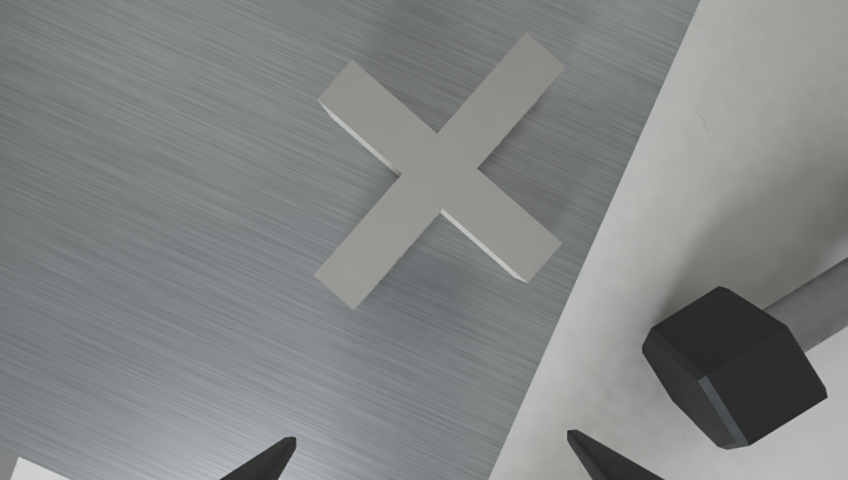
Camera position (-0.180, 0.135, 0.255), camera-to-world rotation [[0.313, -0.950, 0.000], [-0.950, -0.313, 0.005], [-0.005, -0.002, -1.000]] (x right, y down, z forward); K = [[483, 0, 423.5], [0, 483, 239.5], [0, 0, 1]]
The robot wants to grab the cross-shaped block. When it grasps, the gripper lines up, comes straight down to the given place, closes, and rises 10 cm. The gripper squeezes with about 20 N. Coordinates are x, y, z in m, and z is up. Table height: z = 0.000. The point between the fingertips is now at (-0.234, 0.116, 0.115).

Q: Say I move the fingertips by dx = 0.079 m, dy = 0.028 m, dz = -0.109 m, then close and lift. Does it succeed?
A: Yes.
